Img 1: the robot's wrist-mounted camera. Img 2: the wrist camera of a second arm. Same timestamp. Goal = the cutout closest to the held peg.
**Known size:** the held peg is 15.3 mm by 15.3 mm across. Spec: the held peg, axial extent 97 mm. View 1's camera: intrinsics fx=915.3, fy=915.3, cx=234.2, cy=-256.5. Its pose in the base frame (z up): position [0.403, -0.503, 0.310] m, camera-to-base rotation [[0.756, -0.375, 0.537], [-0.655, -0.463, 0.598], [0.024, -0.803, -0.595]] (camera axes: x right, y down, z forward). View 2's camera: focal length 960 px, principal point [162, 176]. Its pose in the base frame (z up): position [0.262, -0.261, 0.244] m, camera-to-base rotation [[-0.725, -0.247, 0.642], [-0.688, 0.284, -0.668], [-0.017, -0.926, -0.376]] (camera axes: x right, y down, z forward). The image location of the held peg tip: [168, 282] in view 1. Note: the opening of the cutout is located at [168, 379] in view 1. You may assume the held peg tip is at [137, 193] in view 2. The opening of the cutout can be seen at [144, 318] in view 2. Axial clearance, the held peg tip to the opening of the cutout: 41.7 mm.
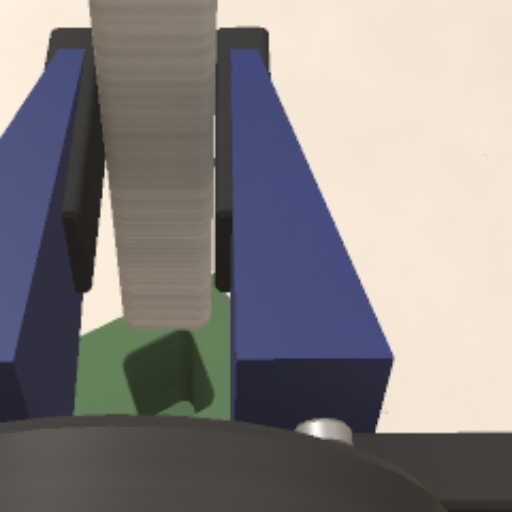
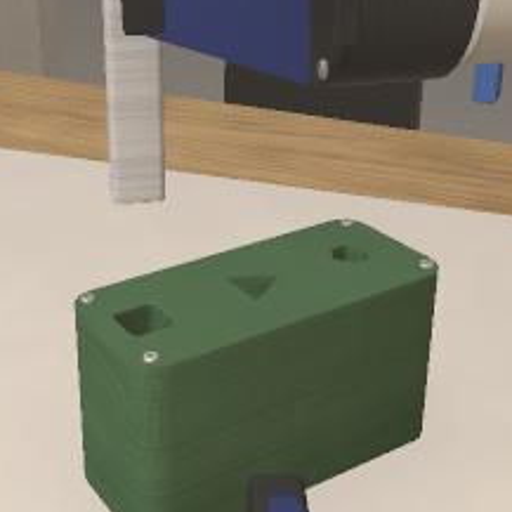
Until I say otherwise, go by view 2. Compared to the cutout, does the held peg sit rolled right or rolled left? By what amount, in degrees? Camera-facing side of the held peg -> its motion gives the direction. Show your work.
Across its leading end, its midline runs from [111, 194] to [163, 191]
Matched to the cutout, that would run from [114, 198] to [160, 187]
So it's rolled about 24° left
So: left, 24°

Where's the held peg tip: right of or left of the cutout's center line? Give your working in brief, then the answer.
Leading end at [137, 193], cutout at [144, 318]
Gap along the axis ≈ 41.7 mm
Pushed straight in, it lands at [141, 317]
Its miss has a component of 3.3 px left
Scale that way ≈ 3.25 px/mm
Offset = 3.3 / 3.25 = 1.0 mm
So: left
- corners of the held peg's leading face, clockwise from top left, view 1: [129, 239], [211, 239], [210, 329], [122, 330]
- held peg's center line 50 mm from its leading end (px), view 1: [162, 129]
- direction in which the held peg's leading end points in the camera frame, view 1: [-0.02, 0.80, 0.60]
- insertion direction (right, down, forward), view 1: [-0.02, 0.80, 0.60]
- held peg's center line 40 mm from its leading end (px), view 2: [133, 59]
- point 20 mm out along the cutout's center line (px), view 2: [142, 260]
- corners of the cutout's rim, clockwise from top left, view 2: [110, 314], [153, 301], [179, 322], [134, 337]
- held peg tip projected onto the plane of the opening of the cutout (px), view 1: [172, 374]
